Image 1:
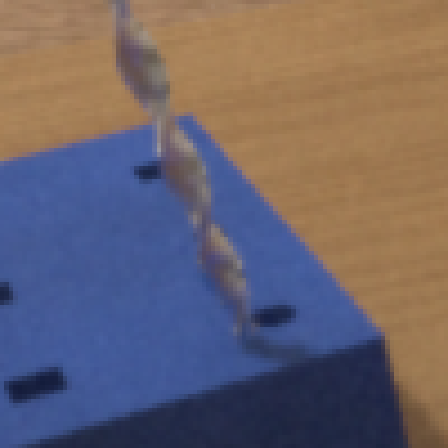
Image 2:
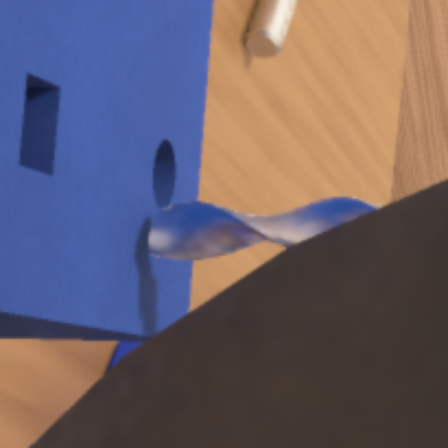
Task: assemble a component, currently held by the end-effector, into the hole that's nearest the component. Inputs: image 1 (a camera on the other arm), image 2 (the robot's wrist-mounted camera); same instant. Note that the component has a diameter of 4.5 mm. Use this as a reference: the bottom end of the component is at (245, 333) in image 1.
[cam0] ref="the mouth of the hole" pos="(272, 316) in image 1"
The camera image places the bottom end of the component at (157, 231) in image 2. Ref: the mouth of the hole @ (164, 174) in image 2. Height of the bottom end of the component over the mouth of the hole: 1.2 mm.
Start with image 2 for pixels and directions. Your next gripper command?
Swing the component's tail end 3.3 degrees down in the image and 5.1 degrees away from the camera, pivoting on its leading end. Shift the component 4.5 mm up in the image and 4.7 mm away from the camera. Then push it straight in.
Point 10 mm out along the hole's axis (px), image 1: (251, 234)
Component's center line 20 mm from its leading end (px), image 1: (179, 164)
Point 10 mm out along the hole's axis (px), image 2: (291, 177)
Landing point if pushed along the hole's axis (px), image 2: (141, 231)
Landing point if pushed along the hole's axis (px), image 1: (248, 343)
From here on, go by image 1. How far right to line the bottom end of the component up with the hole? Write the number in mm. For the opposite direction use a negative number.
3.3
